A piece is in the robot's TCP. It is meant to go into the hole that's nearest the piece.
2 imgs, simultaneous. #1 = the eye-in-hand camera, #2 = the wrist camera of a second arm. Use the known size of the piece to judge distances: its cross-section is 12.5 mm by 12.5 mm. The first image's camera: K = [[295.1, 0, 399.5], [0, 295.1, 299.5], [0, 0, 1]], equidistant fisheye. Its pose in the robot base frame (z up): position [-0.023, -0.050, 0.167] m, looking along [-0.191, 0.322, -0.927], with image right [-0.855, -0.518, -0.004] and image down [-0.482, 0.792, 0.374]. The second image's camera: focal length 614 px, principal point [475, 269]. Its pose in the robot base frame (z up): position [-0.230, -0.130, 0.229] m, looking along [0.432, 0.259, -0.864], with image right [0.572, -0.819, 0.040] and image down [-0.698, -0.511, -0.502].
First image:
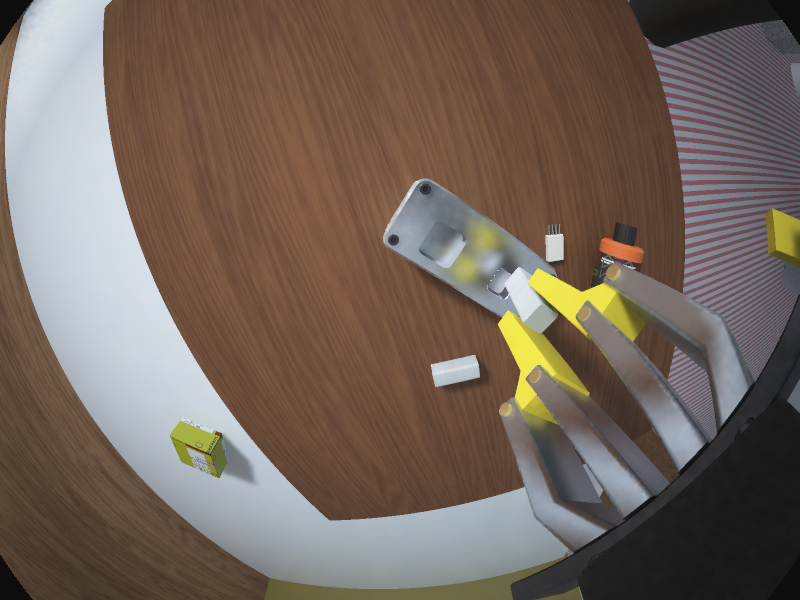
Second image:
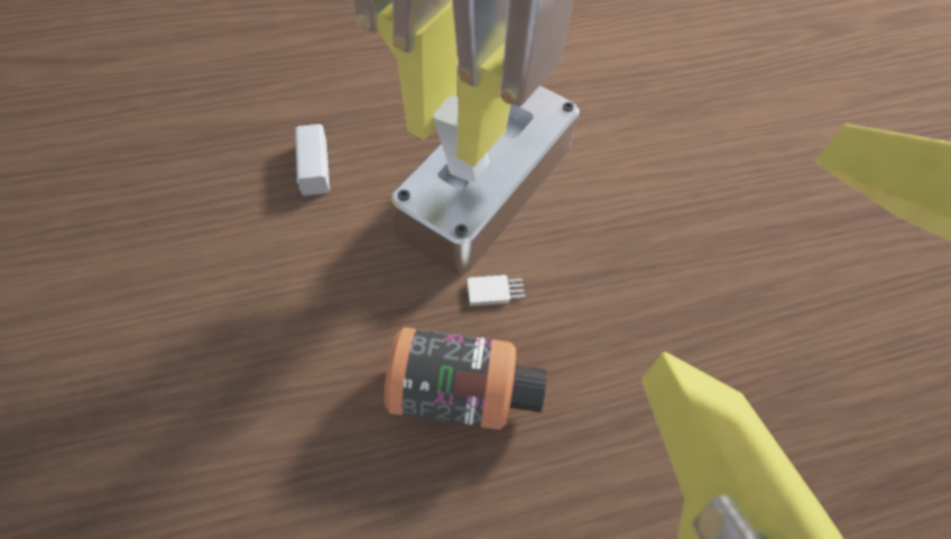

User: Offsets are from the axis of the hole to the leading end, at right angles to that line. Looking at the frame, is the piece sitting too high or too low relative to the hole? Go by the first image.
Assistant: Too high
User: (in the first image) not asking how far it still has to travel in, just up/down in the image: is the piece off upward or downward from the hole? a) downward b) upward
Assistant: b
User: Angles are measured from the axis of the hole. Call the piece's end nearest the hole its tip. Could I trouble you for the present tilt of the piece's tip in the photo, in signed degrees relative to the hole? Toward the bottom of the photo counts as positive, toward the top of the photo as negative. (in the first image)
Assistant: -12.1°
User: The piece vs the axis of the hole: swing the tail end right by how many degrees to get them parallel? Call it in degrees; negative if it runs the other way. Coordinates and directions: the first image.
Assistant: 1.4
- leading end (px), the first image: [519, 281]
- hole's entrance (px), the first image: [502, 284]
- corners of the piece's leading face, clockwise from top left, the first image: [518, 265], [535, 277], [520, 295], [502, 284]
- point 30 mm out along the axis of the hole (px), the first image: [523, 306]
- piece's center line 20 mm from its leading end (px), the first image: [532, 304]
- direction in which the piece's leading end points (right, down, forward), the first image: [0.03, -0.56, 0.83]
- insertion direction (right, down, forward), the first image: [0.00, -0.37, 0.93]
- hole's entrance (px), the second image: [457, 172]
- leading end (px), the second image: [469, 167]
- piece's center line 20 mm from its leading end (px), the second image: [460, 132]
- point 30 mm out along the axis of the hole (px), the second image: [458, 122]
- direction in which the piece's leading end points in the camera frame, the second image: [0.17, 0.53, 0.83]
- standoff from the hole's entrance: 10.2 mm
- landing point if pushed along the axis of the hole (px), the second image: [468, 183]
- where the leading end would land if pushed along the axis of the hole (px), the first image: [512, 275]
